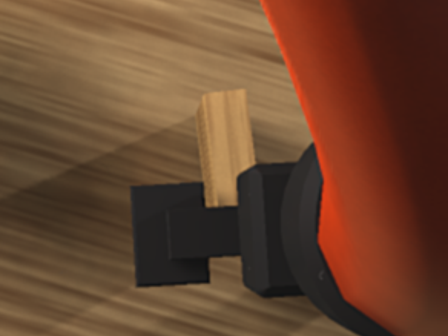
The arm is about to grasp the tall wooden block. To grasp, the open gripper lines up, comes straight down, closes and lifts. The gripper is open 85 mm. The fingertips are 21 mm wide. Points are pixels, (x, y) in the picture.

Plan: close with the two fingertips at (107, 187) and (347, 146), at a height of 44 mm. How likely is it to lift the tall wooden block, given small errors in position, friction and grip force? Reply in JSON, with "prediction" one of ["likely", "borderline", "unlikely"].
{"prediction": "likely"}
